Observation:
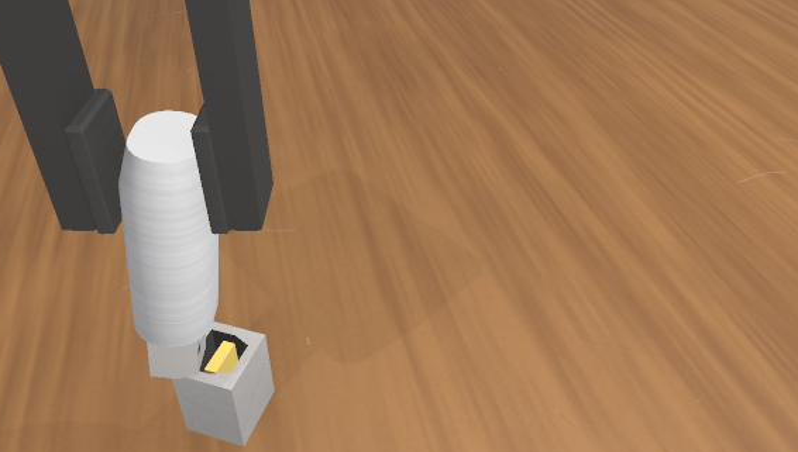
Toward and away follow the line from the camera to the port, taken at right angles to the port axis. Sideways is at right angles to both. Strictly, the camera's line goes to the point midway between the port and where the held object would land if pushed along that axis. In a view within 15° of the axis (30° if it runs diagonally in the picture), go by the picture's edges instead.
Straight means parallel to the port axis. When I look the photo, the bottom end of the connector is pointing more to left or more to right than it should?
left
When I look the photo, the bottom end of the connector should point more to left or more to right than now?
right
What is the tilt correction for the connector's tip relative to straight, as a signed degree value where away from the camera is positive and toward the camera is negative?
-6°
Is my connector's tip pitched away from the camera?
Yes.
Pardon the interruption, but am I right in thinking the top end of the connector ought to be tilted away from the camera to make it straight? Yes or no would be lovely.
Yes
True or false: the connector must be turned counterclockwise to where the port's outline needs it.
False
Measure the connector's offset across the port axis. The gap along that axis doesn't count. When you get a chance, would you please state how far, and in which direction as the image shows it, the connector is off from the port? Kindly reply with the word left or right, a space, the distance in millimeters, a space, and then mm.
left 6 mm
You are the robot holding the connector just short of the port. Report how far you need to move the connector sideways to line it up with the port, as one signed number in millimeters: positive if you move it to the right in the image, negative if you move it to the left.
+6 mm
